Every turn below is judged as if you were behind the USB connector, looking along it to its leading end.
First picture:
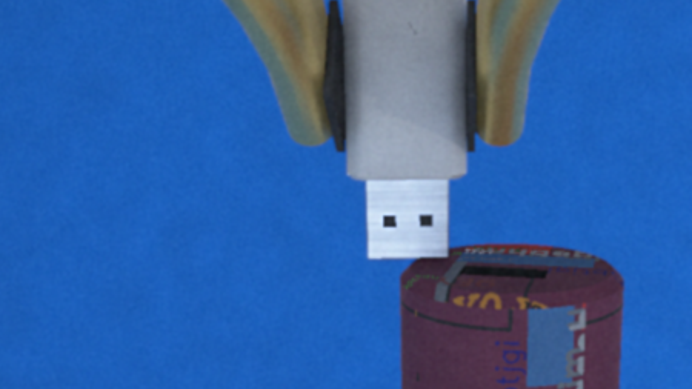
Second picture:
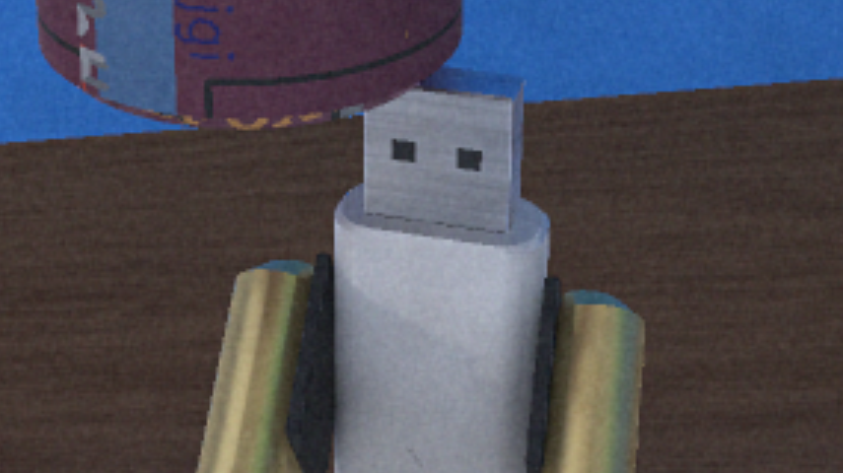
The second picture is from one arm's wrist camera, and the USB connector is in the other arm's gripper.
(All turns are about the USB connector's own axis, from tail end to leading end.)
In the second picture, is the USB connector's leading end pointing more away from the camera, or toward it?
Toward
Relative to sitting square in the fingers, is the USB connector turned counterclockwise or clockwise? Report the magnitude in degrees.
5.1° counterclockwise
